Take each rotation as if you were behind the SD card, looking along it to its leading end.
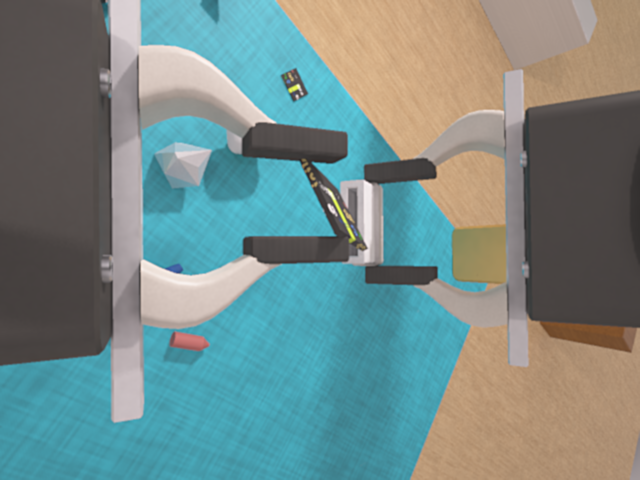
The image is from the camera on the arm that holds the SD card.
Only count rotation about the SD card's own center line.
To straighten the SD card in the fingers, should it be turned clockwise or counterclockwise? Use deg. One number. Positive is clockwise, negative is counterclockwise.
+27.8
